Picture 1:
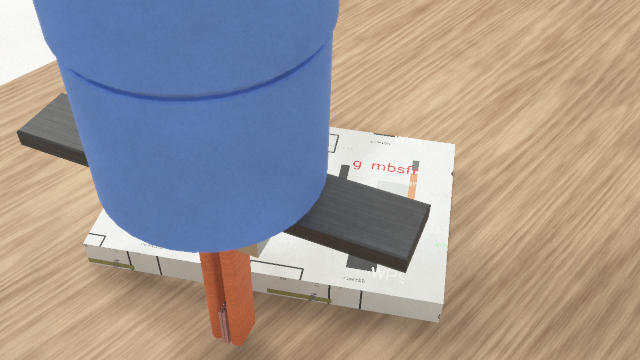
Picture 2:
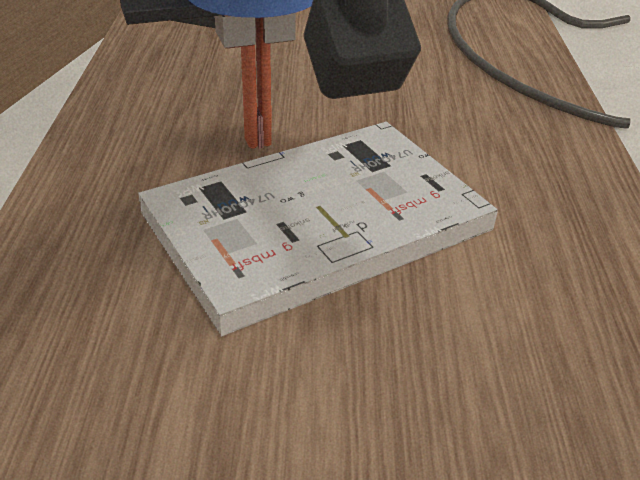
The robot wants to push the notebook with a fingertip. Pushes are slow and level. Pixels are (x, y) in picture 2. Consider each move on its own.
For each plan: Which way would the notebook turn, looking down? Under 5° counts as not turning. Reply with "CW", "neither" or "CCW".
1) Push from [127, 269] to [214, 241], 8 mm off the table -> neither
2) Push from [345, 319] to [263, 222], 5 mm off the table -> CW
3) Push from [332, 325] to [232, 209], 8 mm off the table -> CW
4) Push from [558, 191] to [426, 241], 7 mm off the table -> CW
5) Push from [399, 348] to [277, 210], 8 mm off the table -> CW
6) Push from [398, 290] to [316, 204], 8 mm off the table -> neither
